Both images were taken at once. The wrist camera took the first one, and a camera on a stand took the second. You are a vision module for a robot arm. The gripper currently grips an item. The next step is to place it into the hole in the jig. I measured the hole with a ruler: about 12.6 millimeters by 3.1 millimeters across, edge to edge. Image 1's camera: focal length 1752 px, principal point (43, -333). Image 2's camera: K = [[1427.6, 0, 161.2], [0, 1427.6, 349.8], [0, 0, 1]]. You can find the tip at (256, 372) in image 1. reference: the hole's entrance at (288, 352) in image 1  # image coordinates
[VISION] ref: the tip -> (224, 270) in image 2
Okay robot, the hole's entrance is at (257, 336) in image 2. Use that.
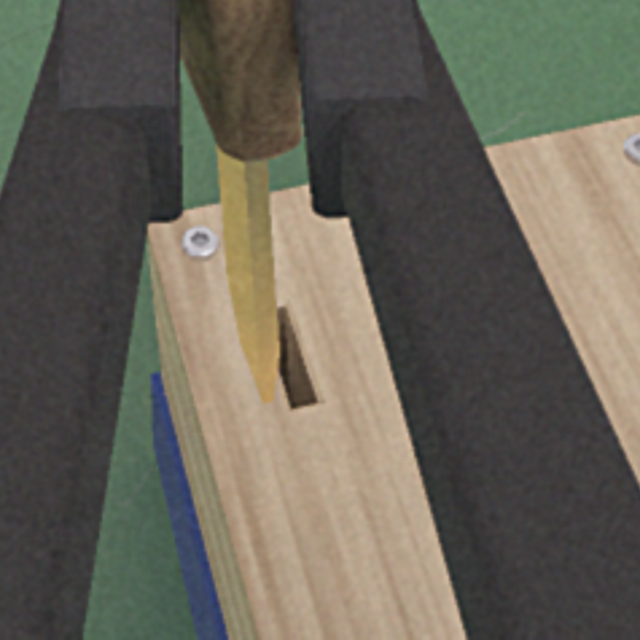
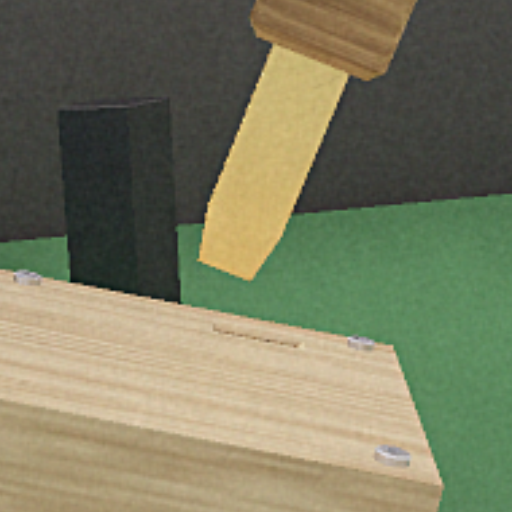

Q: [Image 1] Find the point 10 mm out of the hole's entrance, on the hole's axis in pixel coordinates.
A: (285, 296)
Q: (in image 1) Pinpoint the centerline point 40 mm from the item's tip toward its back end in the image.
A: (234, 55)
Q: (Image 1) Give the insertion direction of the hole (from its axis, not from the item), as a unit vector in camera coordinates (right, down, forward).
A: [0.10, 0.83, 0.55]
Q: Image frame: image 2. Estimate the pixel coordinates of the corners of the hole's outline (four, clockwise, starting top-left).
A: (216, 326), (298, 342), (299, 347), (216, 330)
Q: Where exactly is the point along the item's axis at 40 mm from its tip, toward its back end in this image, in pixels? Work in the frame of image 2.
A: (327, 19)
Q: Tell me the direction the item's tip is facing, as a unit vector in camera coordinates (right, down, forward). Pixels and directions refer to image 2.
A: [-0.36, 0.89, 0.28]
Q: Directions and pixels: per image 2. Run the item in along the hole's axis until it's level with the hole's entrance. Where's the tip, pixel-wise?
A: (214, 320)
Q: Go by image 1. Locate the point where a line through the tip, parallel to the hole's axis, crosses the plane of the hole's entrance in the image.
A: (259, 417)
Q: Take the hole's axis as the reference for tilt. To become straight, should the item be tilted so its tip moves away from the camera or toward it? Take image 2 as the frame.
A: It should be tilted so its tip moves toward the camera.
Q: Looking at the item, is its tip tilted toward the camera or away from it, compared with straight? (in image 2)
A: away
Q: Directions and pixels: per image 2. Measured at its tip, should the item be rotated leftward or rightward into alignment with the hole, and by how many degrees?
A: Rightward, 11°
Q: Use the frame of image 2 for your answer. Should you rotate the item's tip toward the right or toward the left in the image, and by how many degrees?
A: Toward the right, 11°
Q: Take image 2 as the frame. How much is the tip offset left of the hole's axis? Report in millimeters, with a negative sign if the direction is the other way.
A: 6.9
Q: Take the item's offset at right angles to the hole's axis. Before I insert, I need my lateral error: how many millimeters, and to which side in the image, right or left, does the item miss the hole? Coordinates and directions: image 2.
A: 6.9 mm, left
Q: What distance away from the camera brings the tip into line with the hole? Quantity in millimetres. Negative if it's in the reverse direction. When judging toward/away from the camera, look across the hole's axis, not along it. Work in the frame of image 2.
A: -5.0
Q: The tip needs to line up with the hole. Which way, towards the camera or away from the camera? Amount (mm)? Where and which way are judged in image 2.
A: towards, 5.0 mm
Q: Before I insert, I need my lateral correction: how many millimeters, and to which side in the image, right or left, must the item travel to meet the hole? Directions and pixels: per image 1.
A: 3.5 mm, right
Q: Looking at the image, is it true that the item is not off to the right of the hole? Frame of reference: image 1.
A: Yes
